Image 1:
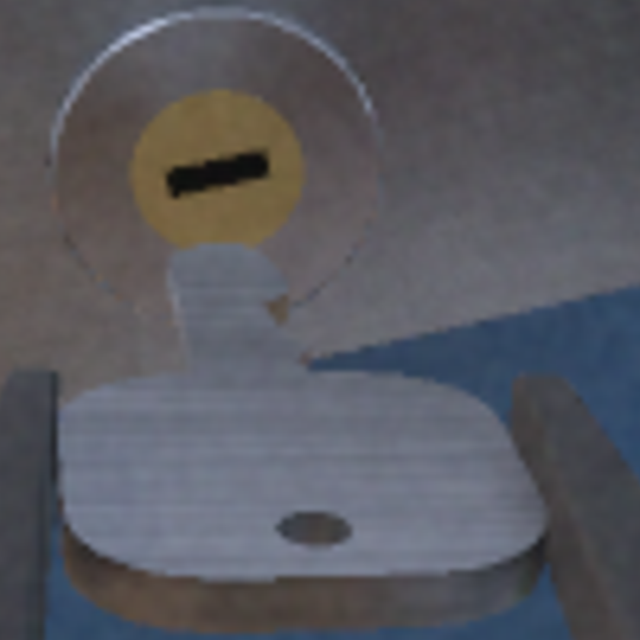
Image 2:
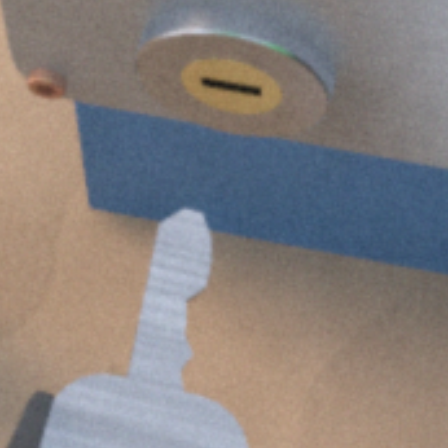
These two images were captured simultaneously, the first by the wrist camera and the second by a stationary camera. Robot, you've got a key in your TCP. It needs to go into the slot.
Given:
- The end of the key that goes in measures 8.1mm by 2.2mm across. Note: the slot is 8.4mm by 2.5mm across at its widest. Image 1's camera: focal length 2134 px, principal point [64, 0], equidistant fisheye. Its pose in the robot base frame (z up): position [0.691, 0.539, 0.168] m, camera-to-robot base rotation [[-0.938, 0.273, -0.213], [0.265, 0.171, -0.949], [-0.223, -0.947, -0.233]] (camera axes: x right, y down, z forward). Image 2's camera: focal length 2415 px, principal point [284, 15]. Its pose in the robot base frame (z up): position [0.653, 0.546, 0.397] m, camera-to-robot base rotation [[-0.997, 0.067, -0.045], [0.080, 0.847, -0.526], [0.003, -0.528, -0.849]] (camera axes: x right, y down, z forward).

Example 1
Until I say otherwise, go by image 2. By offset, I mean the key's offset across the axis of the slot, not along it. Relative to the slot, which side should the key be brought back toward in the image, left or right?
Right
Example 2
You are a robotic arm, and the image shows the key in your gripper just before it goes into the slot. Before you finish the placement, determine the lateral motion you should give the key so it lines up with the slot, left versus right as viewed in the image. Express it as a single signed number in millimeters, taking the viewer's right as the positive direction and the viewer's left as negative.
+1 mm
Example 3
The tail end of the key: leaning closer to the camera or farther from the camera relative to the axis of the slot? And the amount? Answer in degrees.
0°
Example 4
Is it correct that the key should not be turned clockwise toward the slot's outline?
Yes
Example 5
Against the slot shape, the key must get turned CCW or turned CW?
CCW
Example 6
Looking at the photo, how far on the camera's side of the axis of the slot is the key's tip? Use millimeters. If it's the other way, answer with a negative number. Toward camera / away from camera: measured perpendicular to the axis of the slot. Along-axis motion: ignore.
1
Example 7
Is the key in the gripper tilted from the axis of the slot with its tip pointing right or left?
left
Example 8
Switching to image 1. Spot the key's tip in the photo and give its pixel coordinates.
[220, 256]
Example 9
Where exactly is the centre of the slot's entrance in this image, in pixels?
[217, 173]
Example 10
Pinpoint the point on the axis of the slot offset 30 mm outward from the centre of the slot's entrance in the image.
[244, 313]
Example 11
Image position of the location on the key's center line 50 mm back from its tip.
[324, 592]
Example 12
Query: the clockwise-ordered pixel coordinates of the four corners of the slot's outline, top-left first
[163, 170], [265, 147], [271, 176], [170, 198]
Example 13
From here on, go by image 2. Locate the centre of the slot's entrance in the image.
[231, 86]
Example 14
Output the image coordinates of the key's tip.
[191, 214]
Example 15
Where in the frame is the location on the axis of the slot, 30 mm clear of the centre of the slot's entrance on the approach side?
[182, 281]
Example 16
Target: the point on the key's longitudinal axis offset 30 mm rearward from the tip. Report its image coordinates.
[149, 424]
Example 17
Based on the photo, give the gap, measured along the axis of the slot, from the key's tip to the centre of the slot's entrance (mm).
21 mm
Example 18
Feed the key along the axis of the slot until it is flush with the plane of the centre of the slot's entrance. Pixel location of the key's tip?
[224, 82]
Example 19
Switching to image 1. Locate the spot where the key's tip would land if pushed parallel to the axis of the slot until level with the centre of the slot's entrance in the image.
[204, 166]
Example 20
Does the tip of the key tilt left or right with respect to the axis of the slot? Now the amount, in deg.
left, 3°
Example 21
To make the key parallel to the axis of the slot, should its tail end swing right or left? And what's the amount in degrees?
left, 3°
